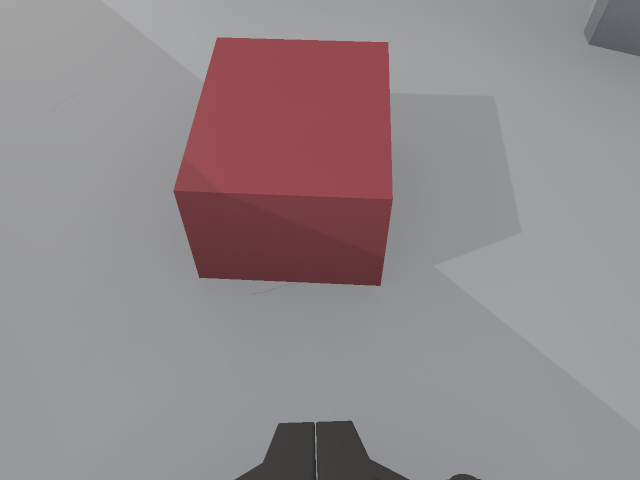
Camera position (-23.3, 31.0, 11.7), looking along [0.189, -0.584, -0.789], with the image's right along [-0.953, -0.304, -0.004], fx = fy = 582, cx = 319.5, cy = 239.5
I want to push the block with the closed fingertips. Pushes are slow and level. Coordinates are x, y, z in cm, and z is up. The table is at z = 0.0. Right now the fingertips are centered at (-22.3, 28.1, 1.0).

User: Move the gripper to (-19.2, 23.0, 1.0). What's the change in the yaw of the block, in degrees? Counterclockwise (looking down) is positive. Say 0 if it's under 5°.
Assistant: -6
